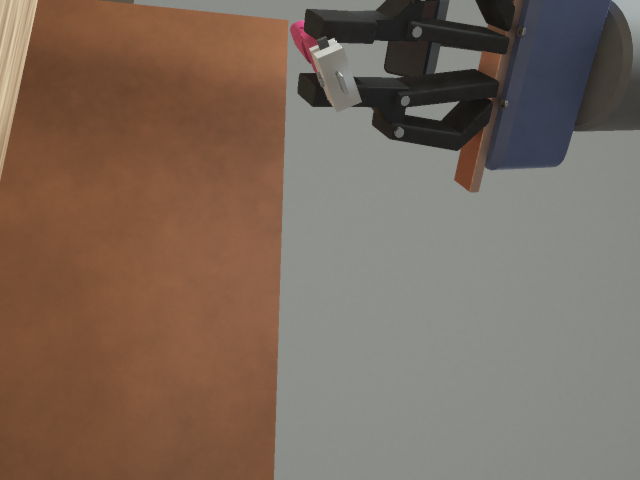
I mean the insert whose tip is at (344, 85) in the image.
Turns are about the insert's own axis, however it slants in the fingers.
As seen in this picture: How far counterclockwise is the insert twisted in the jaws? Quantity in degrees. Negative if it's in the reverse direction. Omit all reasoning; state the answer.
+26

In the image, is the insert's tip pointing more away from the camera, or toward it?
Toward

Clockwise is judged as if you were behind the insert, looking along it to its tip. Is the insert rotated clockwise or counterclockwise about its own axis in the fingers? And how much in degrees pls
Clockwise, 26 degrees
